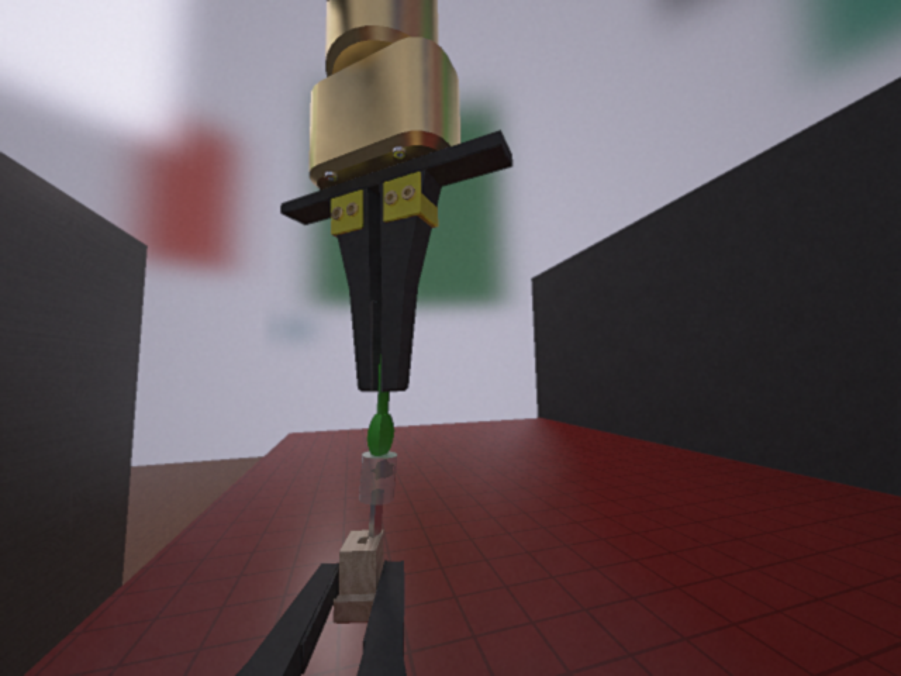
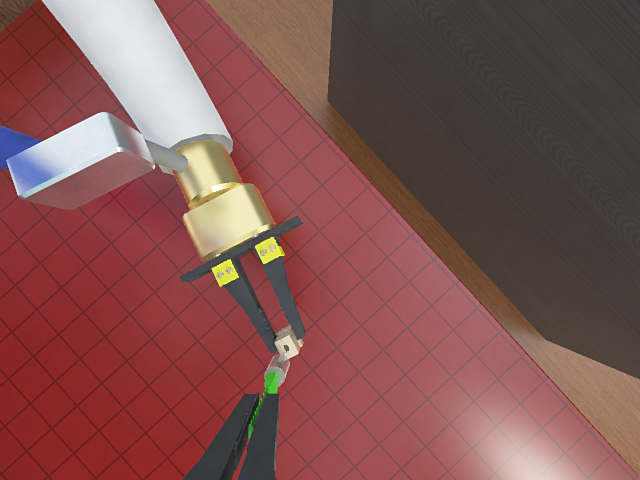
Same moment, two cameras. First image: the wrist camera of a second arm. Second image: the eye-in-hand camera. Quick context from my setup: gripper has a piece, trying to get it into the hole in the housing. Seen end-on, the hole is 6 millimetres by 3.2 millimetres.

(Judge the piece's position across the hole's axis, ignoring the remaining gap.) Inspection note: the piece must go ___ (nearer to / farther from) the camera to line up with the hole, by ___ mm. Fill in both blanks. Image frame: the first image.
Nearer to, 2 mm

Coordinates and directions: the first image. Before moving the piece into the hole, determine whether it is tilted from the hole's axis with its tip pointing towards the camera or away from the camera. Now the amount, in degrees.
0°

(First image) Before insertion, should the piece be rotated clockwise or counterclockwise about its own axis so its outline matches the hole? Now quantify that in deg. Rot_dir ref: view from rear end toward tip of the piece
Hard to tell from this view: somewhere between 0° and 33° counterclockwise. I'd look again from closer, or from another side.

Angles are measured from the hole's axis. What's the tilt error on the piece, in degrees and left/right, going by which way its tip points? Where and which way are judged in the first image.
4° left

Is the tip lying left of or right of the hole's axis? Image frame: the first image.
Right

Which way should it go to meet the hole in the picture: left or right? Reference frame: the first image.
Left

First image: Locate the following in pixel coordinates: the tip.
(374, 534)

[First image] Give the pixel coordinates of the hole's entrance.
(362, 540)

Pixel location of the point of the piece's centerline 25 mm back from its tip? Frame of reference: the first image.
(378, 468)

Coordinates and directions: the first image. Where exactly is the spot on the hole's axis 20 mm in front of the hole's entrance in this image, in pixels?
(363, 485)

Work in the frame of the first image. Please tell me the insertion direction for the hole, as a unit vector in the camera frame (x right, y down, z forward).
[0.02, 1.00, -0.09]

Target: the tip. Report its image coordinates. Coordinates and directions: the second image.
(284, 354)

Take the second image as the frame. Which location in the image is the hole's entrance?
(286, 348)

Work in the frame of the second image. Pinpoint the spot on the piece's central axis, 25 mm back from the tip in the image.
(276, 372)

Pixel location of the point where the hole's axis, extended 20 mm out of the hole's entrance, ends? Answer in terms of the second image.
(282, 360)

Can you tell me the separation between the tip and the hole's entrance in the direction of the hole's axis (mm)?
0

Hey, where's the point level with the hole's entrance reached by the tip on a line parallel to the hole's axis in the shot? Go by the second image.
(284, 354)

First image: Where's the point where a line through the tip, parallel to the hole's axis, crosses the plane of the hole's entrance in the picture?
(374, 535)

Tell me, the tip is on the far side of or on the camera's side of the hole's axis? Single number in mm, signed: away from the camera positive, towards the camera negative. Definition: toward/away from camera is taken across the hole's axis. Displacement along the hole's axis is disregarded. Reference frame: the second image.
5

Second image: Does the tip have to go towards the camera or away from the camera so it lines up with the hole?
Towards
